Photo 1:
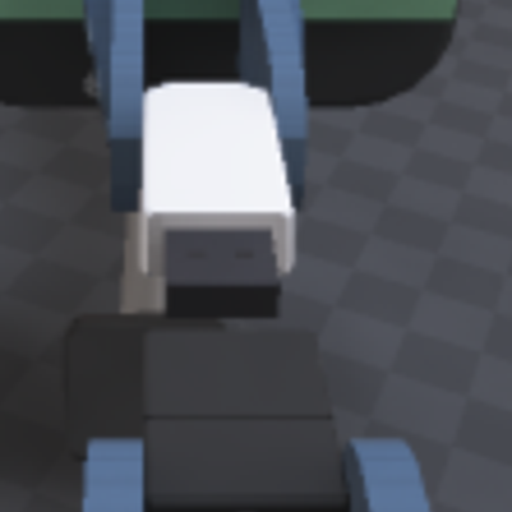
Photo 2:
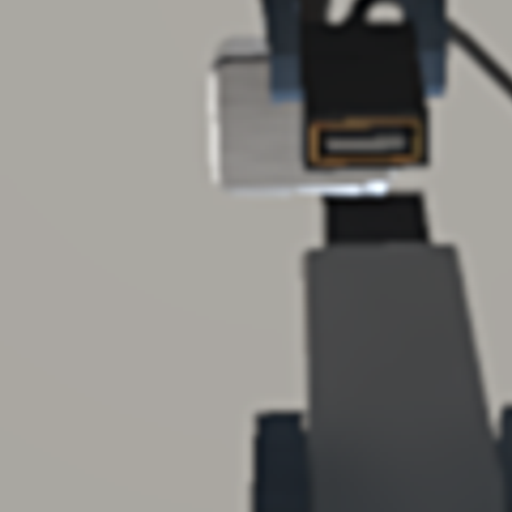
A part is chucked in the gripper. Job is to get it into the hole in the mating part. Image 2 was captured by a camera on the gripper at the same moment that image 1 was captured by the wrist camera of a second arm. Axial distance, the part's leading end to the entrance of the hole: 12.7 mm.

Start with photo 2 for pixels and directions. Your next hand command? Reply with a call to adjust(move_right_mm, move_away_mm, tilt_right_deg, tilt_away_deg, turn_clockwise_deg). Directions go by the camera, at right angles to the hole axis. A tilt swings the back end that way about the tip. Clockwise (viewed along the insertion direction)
adjust(0.0, 0.0, 0, 0, 0)

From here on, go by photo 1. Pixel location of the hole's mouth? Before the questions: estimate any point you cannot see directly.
(229, 371)

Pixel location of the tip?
(222, 301)

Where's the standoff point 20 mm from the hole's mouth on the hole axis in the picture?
(219, 265)

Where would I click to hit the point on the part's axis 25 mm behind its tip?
(212, 192)

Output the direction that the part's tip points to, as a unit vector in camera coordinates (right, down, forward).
[0.00, 0.31, -0.95]

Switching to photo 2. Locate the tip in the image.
(372, 204)

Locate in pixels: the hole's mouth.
(366, 142)

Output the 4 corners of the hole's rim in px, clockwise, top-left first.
(314, 126), (417, 123), (416, 157), (315, 161)

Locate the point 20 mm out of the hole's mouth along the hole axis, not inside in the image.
(376, 245)

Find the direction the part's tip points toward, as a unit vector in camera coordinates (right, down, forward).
[-0.02, -0.46, 0.89]

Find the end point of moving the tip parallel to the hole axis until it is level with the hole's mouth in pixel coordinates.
(365, 142)

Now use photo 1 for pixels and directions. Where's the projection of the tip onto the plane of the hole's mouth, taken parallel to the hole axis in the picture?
(229, 371)

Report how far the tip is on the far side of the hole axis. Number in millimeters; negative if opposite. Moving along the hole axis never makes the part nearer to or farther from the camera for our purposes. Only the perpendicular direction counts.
0
